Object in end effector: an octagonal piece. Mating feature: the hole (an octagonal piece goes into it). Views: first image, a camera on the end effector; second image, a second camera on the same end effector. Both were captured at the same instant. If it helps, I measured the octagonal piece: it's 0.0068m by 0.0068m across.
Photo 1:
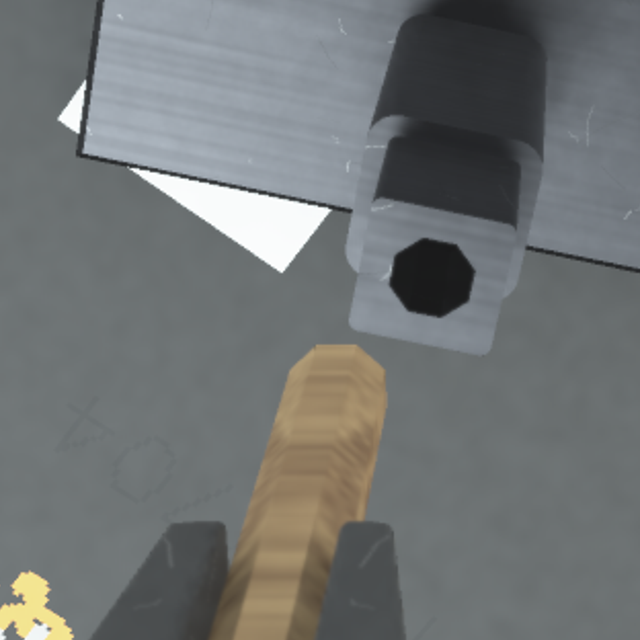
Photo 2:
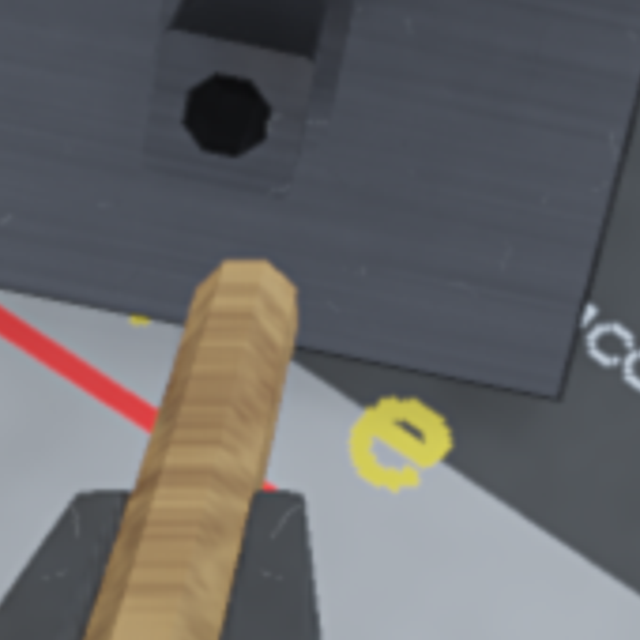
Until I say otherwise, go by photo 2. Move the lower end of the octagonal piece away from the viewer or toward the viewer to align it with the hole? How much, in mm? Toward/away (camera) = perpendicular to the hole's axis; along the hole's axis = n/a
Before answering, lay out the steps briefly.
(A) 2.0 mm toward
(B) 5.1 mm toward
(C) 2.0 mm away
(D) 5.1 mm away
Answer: Photo 2: tip at (247, 305), hole at (226, 115)
Photo 1: tip at (339, 385), hole at (432, 278)
Let g be the gap along the axis, d the offset away from photo 2's camera, and s the offset to the right in photo 2
s ≈ 5.7 mm
In photo 2 it looks 11.9 mm out along the axis: 0.35 g + 0.94 d - 0.04 s = 11.9
In photo 1 it looks 8.8 mm out along the axis: 0.39 g - 0.91 d - 0.13 s = 8.8
Solving: g = 29.2 mm, d = 2.0 mm
=> A
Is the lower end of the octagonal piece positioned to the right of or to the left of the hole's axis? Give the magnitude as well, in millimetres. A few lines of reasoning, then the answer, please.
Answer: Tip at (247, 305), hole at (226, 115)
Gap along the axis ≈ 29.4 mm
Pushed straight in, it lands at (286, 158)
Its miss has a component of 69.4 px to the right
Scale that way ≈ 12.21 px/mm
Offset = 69.4 / 12.21 = 5.7 mm
=> 5.7 mm right
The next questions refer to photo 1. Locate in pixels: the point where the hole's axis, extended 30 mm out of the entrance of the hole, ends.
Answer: (405, 436)
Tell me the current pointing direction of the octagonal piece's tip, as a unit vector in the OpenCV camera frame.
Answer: [0.00, -0.38, 0.93]
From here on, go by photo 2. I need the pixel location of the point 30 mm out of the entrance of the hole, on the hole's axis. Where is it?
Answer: (175, 258)
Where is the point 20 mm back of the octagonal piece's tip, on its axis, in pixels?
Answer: (212, 440)
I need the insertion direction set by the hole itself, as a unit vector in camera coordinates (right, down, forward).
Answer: [0.00, -0.38, 0.93]
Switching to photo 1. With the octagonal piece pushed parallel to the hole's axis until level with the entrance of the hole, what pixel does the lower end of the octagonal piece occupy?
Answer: (375, 237)
